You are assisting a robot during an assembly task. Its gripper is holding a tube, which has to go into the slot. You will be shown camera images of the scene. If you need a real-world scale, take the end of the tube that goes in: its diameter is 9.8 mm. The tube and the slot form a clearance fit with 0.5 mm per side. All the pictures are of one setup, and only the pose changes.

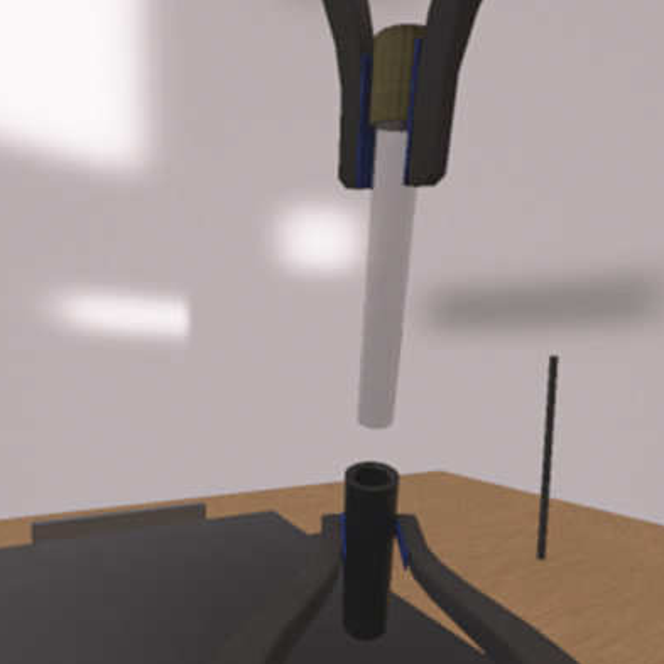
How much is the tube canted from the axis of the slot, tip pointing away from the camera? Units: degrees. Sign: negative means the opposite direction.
-1
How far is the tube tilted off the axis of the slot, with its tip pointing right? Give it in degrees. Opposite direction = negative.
-2
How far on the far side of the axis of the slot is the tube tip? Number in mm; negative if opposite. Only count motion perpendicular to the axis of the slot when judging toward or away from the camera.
-0.2
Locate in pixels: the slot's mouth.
(371, 475)
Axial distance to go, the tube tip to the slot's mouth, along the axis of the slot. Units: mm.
17.0 mm

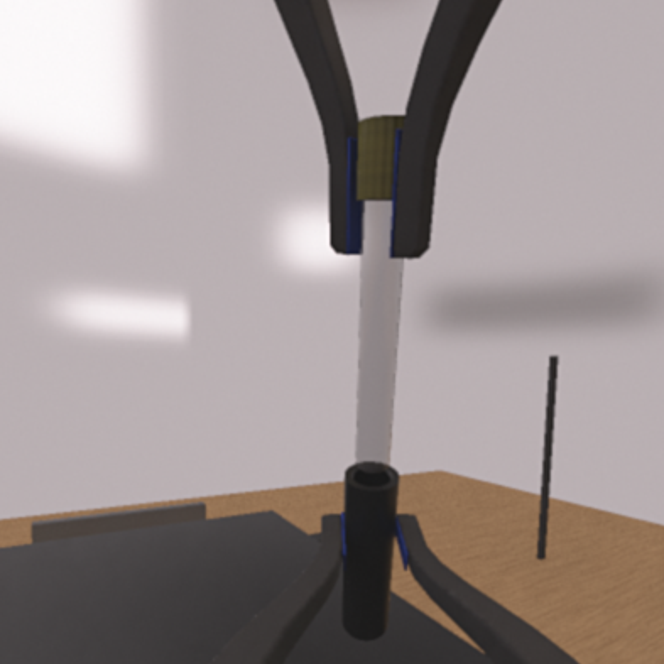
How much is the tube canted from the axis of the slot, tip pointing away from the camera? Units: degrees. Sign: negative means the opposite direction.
0
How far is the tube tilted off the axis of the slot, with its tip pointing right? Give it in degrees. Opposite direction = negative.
0
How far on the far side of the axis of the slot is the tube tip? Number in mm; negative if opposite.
0.0
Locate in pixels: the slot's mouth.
(371, 475)
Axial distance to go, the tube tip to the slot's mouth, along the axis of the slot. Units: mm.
3.5 mm

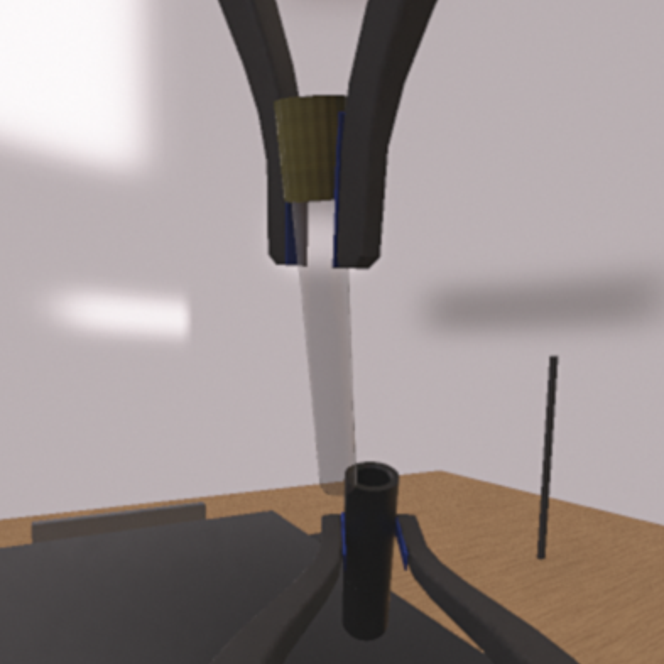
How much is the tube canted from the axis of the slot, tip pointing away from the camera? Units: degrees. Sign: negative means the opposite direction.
7
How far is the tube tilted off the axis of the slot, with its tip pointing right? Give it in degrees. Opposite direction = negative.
3
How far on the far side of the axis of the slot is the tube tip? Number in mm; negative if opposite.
-11.0
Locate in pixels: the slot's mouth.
(371, 475)
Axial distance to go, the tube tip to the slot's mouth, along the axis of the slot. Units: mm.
3.5 mm

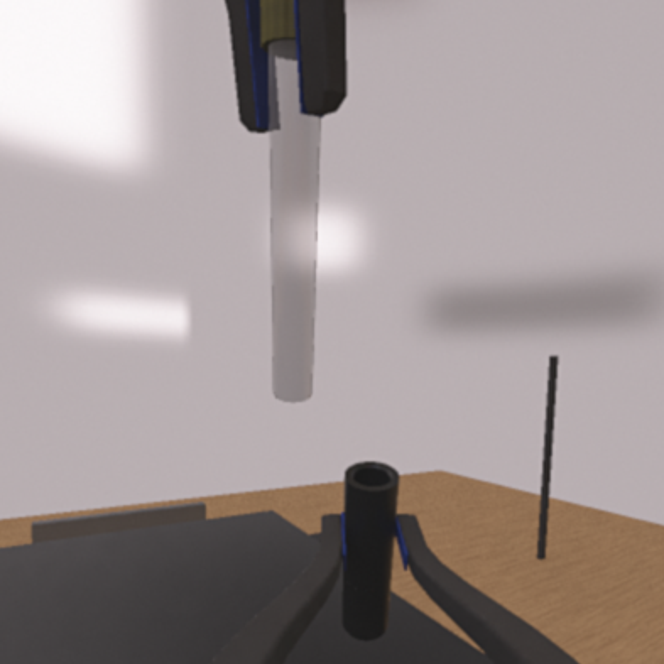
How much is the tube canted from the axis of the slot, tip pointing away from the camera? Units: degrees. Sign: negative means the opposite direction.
1
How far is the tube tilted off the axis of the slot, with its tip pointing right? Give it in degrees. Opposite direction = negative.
-3
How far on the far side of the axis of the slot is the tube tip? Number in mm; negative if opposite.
-6.3
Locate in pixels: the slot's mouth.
(371, 475)
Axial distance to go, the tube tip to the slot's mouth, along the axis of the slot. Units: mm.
27.1 mm

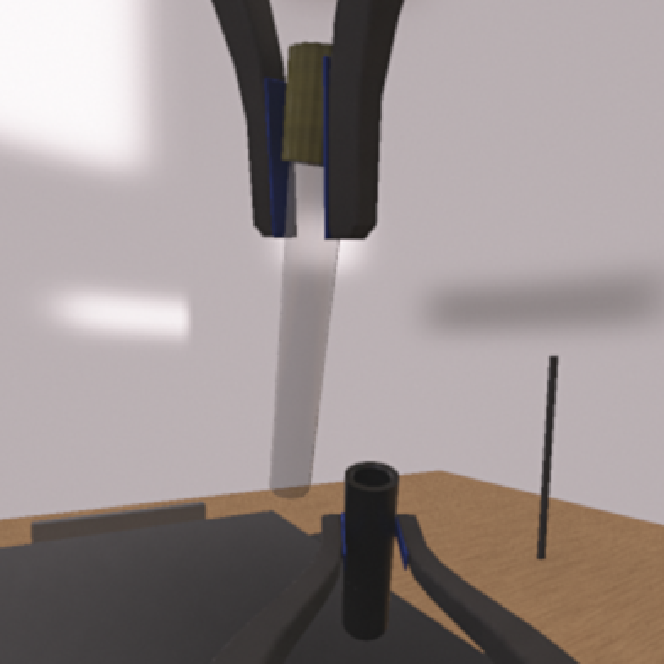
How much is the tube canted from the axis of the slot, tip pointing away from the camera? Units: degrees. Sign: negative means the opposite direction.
3
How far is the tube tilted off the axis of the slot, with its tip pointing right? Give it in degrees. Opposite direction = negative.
-7
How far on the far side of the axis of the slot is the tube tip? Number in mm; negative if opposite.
-18.8
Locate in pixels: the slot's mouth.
(371, 475)
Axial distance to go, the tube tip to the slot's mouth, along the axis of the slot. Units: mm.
8.2 mm

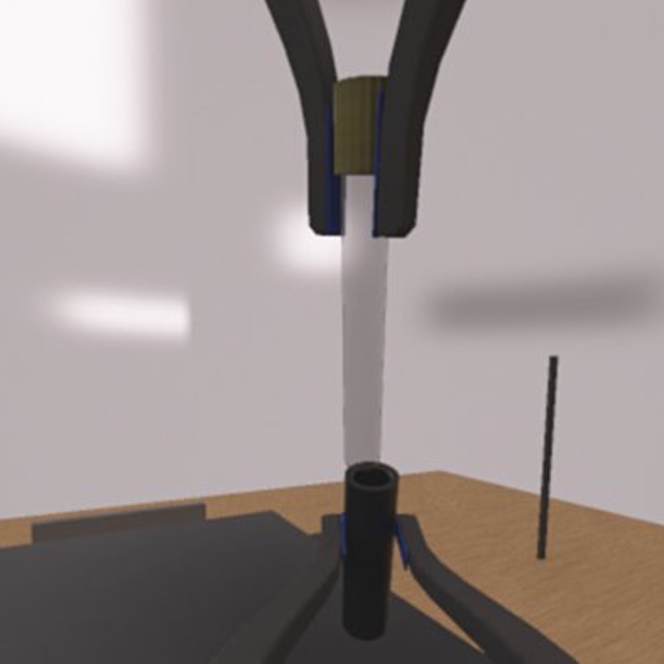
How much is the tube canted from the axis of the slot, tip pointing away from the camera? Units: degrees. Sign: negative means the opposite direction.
2
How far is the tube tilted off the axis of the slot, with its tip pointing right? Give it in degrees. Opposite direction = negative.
1
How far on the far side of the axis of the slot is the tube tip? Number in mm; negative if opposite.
-5.9
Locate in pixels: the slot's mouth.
(371, 475)
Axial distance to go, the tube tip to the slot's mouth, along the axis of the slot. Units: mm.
7.7 mm
